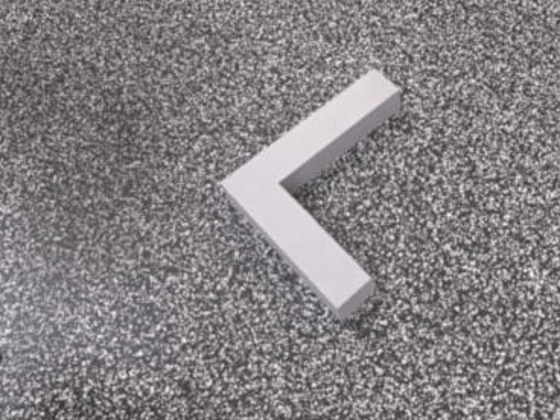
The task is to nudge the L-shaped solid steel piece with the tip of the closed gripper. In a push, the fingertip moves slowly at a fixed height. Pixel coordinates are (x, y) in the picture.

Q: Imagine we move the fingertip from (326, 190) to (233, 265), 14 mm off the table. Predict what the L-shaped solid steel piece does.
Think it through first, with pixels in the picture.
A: In the picture, it goes mostly left.
The center of mass is at (313, 184). Projected to the push's height, it's at (312, 180).
The push's line passes below the center of mass.
Pushing left, below the center of mass, turns it clockwise.
Answer: It slides, and turns clockwise by about 15° (seen from above).
